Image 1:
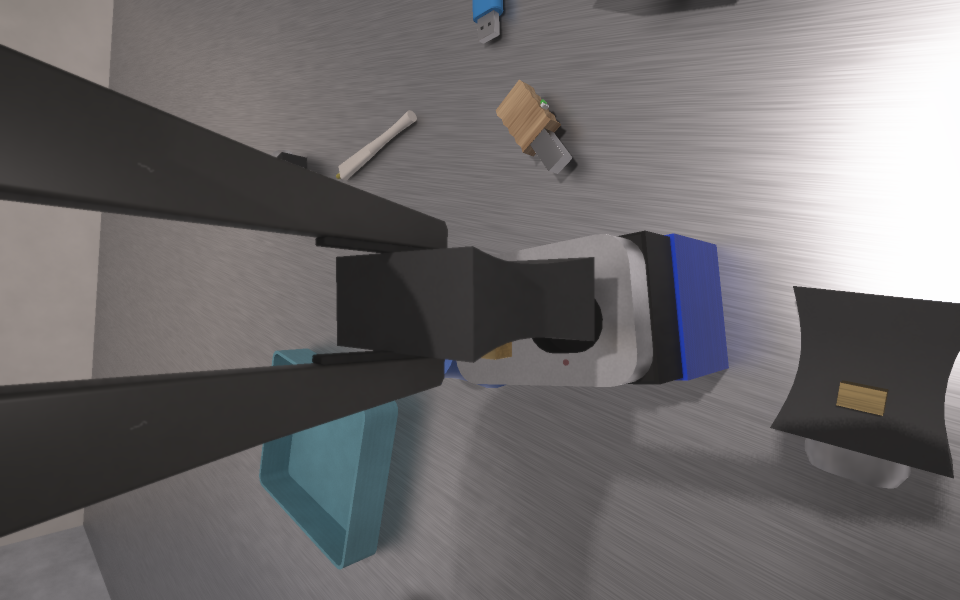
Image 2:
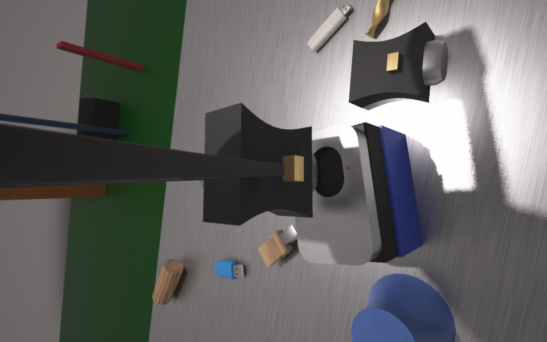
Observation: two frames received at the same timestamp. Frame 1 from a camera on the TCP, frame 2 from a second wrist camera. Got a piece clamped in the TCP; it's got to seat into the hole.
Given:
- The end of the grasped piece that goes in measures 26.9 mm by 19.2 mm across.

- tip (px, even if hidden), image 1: (542, 297)
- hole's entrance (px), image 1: (563, 321)
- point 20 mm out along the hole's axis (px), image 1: (523, 323)
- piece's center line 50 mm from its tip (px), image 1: (417, 302)
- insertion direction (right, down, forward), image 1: [0.68, 0.01, 0.74]
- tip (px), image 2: (304, 173)
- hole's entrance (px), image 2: (326, 171)
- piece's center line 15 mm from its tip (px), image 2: (287, 171)
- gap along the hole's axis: 9.9 mm
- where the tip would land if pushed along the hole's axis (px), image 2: (315, 174)
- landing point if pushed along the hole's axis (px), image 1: (561, 298)
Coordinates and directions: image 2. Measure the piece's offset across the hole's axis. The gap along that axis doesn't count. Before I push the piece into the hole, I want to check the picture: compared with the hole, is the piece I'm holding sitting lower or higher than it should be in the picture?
lower
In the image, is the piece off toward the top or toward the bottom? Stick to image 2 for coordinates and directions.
Bottom
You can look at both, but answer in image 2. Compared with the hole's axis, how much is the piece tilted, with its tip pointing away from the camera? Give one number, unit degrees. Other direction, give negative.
+1.4
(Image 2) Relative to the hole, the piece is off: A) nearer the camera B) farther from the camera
B
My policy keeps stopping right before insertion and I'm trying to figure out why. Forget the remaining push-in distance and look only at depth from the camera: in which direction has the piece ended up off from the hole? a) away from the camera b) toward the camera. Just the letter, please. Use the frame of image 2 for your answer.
a
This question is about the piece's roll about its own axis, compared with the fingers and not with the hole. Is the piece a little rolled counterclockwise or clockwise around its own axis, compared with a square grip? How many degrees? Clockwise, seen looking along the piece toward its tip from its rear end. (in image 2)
counterclockwise, 0.1°
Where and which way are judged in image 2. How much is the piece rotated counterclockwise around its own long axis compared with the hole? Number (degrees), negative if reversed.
-6.2
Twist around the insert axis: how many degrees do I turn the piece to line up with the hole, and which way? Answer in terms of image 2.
6.2°, counterclockwise
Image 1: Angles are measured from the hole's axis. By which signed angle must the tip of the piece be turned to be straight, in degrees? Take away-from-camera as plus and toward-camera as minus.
-1.7°
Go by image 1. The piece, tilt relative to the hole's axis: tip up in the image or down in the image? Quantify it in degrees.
up, 1.7°
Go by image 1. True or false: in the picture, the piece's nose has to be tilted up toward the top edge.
False
